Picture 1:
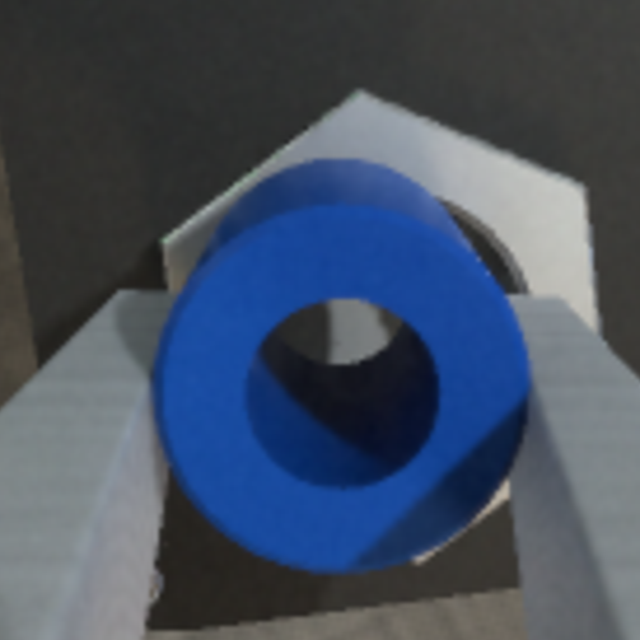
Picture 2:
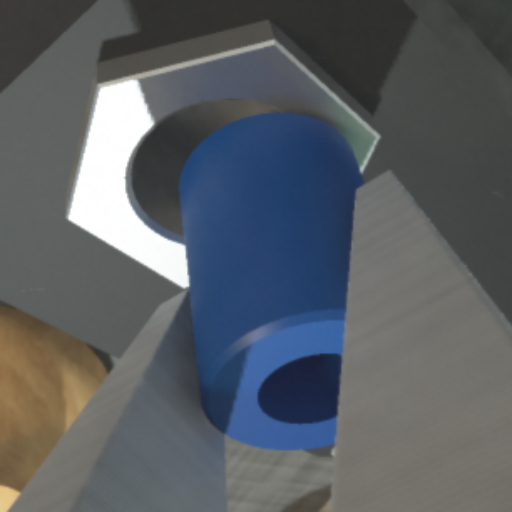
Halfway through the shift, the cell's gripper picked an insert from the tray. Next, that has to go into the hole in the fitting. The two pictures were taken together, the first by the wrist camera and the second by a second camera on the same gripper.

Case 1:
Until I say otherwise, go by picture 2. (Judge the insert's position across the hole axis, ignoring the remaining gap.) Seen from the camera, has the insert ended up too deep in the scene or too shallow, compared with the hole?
Too deep
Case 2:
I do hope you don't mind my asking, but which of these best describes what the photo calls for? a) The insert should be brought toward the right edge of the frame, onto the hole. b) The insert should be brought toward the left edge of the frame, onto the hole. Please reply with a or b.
b
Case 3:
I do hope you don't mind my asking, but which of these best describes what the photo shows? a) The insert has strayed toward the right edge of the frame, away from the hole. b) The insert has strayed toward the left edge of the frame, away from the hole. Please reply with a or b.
a
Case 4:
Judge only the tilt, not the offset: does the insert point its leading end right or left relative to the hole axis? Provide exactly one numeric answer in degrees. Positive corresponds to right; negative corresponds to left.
0.5
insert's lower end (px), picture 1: (337, 295)
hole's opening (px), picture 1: (389, 335)
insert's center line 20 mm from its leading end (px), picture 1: (340, 352)
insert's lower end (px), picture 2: (269, 185)
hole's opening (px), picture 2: (224, 179)
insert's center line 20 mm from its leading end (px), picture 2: (296, 306)
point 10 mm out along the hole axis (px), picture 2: (233, 234)
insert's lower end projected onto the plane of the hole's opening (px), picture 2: (268, 178)
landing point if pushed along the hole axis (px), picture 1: (337, 292)
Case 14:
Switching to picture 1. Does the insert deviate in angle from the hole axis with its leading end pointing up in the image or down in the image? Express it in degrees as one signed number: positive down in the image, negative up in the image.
0.5
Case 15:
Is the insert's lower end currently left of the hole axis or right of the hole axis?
left
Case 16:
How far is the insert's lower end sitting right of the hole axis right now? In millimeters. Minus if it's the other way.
-4.2
